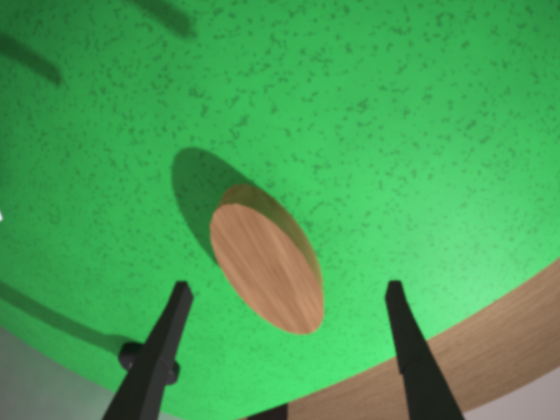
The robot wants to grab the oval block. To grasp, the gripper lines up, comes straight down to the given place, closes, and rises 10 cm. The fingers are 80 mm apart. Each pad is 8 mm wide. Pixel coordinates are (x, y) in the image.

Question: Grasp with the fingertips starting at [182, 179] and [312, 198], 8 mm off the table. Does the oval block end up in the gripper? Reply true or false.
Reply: false
